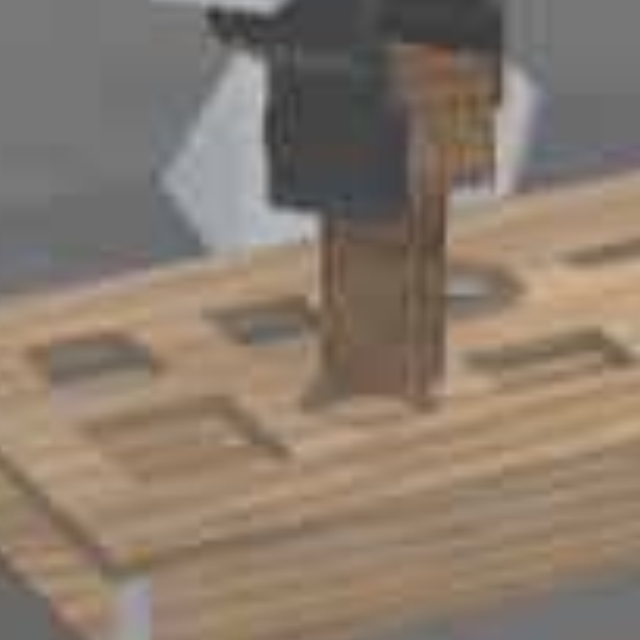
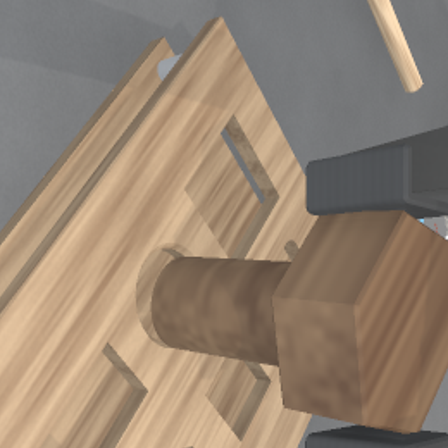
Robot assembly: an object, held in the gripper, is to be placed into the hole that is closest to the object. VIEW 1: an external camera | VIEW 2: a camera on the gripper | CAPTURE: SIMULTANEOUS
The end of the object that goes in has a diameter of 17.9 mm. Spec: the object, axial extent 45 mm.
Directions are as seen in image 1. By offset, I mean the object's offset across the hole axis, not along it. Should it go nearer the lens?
Yes

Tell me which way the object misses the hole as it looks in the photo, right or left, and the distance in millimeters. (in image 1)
Right, 1.6 millimeters

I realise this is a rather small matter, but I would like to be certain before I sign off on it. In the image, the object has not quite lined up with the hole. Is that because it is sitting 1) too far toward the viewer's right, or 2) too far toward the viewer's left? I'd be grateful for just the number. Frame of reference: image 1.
1

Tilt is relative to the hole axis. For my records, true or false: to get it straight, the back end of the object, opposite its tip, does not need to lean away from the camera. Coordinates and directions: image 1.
True

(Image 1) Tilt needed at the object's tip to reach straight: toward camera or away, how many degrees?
Away, 5°
